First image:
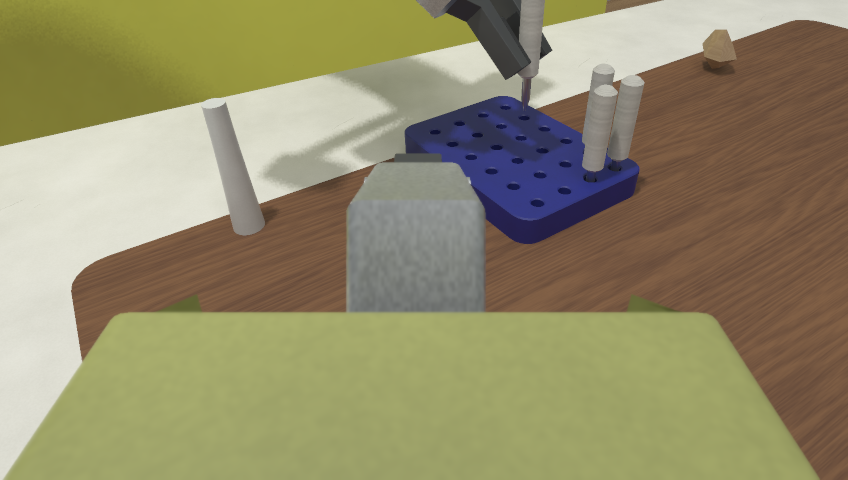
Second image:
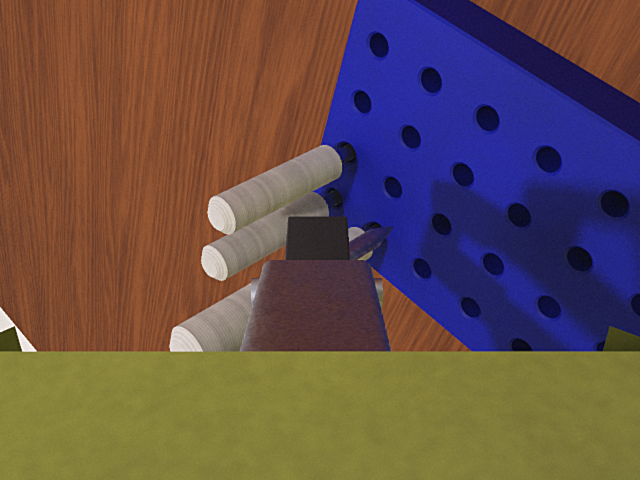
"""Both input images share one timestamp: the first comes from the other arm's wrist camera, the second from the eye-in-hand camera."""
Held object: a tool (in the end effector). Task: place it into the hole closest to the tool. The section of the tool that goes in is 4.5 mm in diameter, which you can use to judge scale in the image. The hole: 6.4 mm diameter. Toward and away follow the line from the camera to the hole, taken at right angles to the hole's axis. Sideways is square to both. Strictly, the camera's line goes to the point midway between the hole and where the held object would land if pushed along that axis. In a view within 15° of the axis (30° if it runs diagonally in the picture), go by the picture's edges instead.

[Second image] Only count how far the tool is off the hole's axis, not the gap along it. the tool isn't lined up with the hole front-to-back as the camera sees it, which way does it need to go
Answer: forward, toward the camera
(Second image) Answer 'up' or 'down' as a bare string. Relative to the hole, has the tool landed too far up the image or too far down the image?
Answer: down
